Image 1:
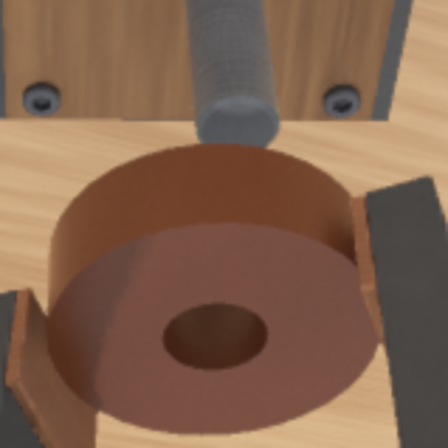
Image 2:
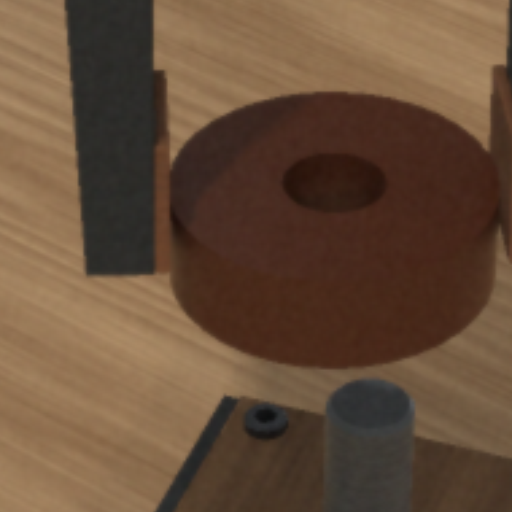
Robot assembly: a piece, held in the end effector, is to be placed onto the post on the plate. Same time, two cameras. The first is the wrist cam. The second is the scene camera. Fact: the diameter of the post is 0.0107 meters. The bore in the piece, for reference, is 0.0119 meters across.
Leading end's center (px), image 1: (209, 256)
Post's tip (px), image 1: (238, 131)
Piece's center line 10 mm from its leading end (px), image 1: (214, 322)
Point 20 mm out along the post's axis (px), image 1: (251, 251)
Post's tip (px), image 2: (370, 403)
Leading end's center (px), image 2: (332, 269)
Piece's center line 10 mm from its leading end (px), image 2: (334, 198)
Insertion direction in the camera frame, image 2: [-0.07, 0.85, 0.52]
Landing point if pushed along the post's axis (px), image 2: (328, 401)
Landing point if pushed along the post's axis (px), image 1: (199, 139)
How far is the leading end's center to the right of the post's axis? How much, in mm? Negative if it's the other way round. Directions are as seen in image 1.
-4.9
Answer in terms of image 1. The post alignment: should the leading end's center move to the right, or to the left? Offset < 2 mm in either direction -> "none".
Right
